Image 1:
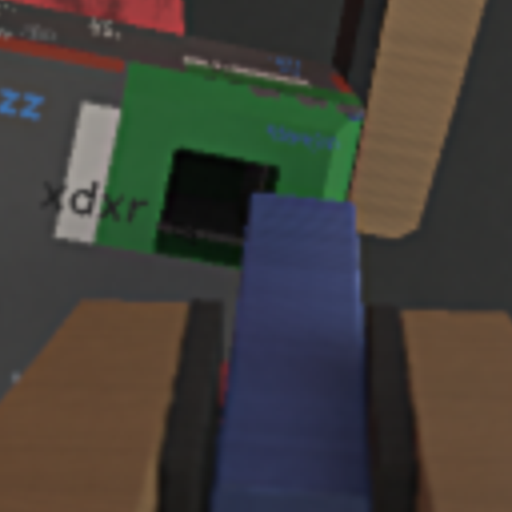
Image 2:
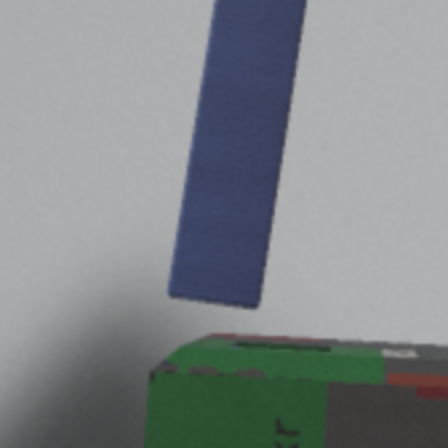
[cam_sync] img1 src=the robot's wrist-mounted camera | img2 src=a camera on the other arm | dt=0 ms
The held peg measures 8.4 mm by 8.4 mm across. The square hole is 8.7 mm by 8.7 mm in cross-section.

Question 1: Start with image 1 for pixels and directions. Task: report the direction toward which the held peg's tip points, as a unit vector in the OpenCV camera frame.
[-0.06, -0.14, 0.99]
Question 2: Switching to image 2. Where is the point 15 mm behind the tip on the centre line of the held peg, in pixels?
(238, 144)
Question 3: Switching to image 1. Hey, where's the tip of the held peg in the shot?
(298, 247)
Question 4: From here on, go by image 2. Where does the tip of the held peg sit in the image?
(213, 302)
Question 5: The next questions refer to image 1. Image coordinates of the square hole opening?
(216, 209)
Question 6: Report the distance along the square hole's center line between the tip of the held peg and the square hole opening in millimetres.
3.6 mm
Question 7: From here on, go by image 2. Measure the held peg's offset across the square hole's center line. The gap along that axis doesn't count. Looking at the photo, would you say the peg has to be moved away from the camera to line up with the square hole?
No
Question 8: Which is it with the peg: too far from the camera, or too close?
Too far from the camera, 1.6 mm.
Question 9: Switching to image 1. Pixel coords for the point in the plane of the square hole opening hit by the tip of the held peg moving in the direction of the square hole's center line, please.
(294, 237)
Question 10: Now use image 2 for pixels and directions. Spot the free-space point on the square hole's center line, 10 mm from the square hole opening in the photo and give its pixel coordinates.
(289, 237)
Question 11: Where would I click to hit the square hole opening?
(282, 346)
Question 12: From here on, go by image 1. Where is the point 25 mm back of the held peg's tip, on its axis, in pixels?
(293, 350)
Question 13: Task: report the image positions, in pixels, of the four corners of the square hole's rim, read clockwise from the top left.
(174, 146), (280, 166), (258, 271), (152, 252)
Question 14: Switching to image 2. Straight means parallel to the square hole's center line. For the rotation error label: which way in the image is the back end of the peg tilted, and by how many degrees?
Right, 5°
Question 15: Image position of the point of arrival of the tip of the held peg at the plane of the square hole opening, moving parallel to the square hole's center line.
(210, 341)
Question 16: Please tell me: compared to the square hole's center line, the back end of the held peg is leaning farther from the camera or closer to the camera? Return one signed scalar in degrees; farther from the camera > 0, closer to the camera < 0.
4
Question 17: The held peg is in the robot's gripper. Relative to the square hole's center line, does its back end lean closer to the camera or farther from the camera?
Farther
